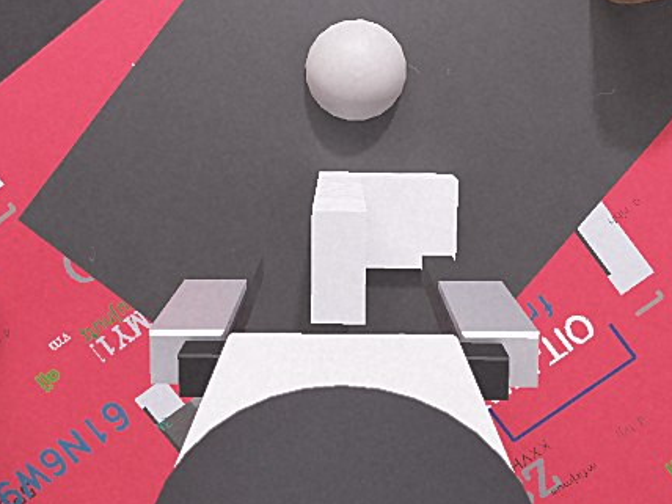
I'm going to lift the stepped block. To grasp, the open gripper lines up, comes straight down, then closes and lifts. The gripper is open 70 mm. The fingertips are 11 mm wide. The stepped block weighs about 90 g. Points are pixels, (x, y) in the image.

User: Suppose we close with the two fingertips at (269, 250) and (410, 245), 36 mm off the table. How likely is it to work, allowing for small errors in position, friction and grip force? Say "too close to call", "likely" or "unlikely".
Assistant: likely
